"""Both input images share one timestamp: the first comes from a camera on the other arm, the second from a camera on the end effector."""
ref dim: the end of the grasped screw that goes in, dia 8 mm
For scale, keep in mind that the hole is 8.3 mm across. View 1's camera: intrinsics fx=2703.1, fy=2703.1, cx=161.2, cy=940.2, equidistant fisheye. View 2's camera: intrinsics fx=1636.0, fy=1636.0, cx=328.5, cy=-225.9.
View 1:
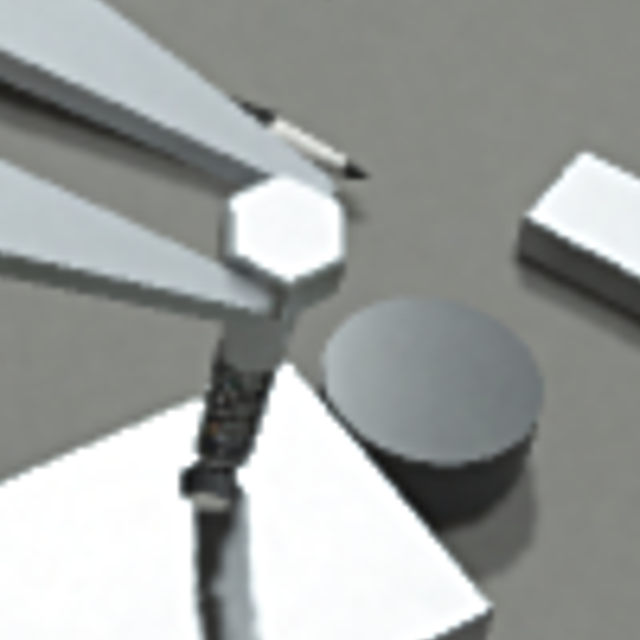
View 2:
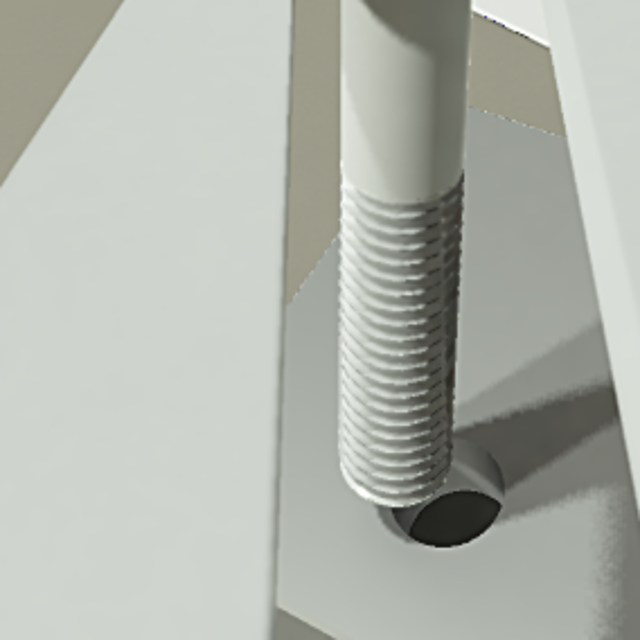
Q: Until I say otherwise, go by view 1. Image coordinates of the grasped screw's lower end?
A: (223, 447)

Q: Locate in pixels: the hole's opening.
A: (208, 484)

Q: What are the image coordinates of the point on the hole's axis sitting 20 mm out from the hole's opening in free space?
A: (221, 375)

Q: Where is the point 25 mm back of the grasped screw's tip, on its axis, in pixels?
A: (250, 352)

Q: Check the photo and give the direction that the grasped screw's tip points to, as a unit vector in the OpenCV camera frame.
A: [-0.11, 0.27, 0.96]

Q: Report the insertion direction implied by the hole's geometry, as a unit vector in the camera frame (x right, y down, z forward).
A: [-0.06, 0.50, 0.86]

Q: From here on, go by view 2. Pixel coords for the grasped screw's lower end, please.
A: (394, 462)

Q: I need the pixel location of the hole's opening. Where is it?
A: (446, 491)

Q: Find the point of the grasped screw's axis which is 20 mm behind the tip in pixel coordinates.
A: (400, 245)

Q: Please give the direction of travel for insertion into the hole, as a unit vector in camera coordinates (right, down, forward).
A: [0.21, 0.80, 0.57]

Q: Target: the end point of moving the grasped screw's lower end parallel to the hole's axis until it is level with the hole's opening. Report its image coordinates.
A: (404, 492)

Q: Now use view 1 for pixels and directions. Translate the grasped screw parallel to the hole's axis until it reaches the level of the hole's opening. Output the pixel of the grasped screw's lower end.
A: (220, 468)

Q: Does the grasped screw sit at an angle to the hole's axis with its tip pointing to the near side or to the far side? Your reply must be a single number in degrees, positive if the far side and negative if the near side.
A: 14

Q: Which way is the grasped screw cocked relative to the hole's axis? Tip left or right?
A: Left

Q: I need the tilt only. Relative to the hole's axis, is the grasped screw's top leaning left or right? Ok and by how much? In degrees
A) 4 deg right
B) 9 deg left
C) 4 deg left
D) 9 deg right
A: A

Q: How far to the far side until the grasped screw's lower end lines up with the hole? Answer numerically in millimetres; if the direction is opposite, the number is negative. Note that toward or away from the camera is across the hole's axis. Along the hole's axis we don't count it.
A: -2.8

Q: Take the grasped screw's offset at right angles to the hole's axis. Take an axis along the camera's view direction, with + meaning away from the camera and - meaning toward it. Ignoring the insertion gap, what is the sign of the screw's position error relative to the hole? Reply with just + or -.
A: +

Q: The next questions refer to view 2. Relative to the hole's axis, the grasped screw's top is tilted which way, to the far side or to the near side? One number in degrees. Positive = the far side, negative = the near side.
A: 6

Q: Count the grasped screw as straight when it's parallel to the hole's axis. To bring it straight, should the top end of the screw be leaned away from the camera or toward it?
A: Lean it 6 degrees toward the camera.
